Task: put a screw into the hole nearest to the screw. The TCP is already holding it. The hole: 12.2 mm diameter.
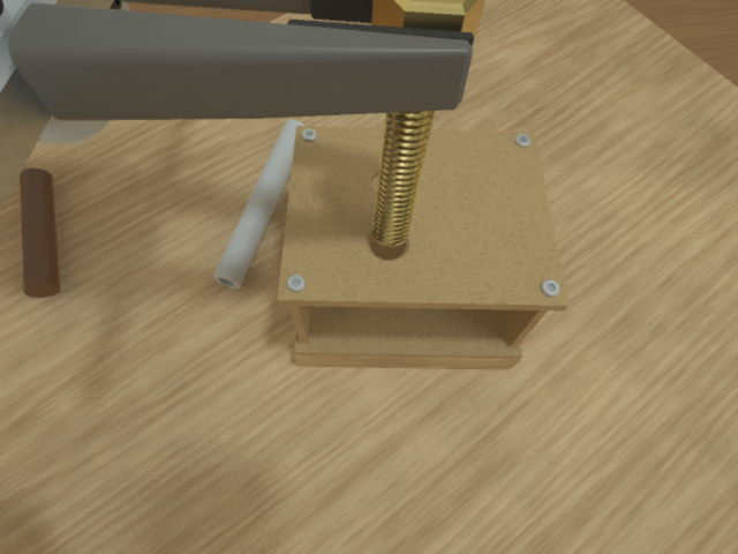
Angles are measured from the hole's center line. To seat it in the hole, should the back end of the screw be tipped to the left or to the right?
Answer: left

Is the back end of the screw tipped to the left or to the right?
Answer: right

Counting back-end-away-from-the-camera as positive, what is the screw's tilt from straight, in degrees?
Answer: 2 degrees

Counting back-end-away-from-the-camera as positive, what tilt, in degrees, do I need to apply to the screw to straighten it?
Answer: -2 degrees

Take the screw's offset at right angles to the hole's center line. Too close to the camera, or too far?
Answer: Too far.

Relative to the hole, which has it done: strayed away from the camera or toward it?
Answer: away

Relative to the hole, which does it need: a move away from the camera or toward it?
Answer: toward
